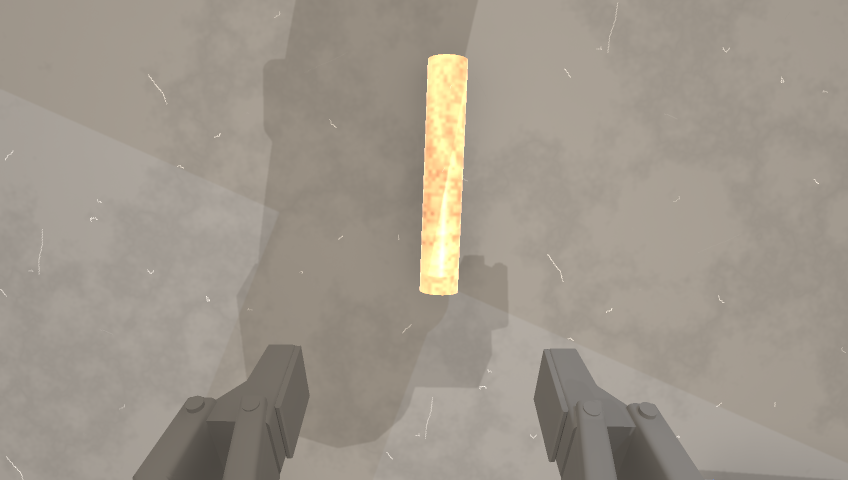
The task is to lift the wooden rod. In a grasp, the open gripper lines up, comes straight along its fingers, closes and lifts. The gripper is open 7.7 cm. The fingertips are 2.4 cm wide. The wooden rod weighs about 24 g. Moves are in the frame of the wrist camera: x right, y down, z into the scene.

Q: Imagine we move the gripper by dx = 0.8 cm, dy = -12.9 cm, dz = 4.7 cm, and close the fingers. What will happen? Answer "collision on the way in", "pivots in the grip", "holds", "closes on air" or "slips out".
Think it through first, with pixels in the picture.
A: Open fingertips: (353, 43) and (529, 46)
Their height above the table: 4.6 cm
Way in: clear.
Between the pads: nothing. They close 2.2 cm short of it.
Answer: closes on air

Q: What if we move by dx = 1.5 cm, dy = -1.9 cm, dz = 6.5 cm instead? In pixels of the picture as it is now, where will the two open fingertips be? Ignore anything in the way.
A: (372, 292) and (535, 294)

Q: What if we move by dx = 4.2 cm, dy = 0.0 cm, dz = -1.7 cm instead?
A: (434, 387) and (695, 391)
